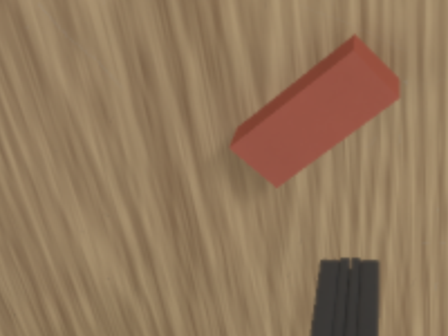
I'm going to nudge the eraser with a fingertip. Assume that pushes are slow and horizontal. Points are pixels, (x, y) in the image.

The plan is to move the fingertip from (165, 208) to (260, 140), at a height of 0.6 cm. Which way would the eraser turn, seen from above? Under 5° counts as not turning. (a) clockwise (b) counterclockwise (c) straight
c
